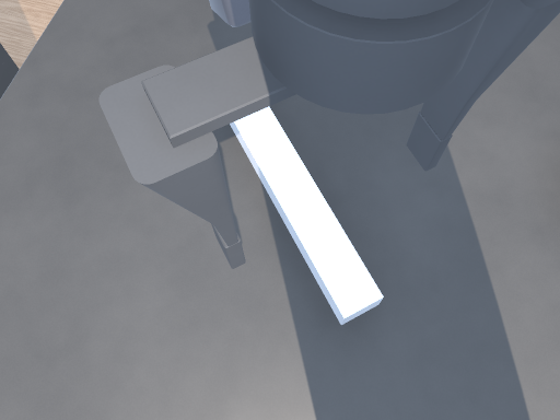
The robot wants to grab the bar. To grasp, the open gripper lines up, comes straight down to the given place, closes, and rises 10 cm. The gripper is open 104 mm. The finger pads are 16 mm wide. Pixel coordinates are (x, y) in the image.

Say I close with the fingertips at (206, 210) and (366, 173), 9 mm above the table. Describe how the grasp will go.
It's held firmly, and lifts cleanly.
